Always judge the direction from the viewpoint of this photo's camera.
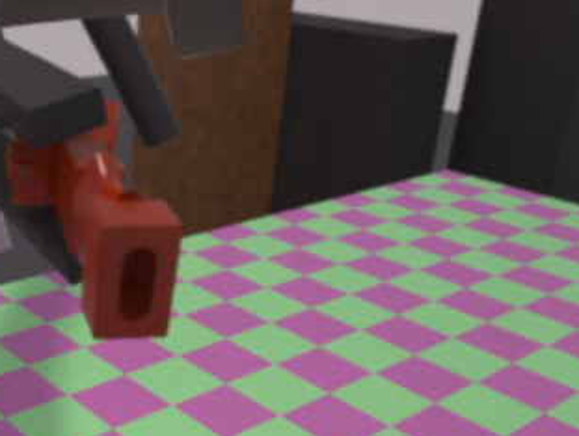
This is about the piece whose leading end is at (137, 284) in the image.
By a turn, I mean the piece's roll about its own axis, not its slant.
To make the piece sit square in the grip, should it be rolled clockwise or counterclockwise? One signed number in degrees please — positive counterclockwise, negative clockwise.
17
